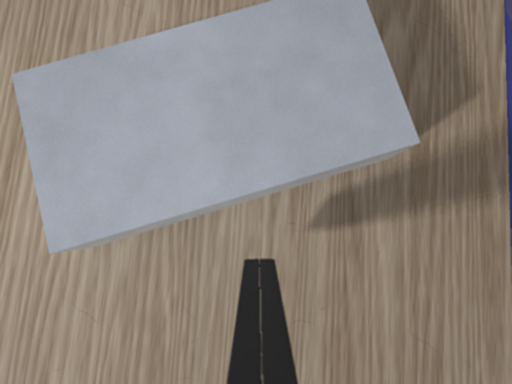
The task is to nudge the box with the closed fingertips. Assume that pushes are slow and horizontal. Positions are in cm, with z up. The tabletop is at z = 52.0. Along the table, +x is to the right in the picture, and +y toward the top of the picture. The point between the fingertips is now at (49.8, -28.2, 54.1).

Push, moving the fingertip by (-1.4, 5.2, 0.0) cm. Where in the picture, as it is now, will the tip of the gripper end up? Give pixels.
(229, 154)

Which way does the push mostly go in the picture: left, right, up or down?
up

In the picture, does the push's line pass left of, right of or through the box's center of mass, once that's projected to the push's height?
Through it

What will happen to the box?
It slides along with almost no turn.

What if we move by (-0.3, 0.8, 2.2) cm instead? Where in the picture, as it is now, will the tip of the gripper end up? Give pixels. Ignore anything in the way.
(252, 254)

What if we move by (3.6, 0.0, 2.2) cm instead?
(356, 276)
